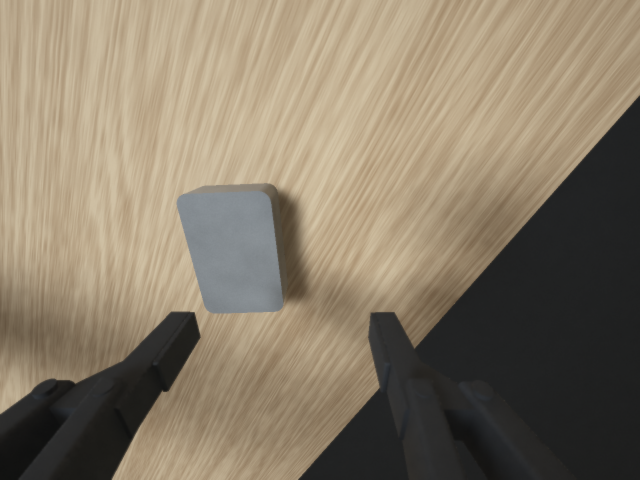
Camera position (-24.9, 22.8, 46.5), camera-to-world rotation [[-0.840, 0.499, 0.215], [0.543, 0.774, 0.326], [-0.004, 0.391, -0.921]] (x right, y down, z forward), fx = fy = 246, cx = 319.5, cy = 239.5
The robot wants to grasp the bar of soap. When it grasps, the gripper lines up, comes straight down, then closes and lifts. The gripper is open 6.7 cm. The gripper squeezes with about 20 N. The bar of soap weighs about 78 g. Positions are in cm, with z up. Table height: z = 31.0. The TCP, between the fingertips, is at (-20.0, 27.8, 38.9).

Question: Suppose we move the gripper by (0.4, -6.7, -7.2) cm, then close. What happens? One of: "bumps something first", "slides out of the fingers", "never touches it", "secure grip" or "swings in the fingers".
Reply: never touches it
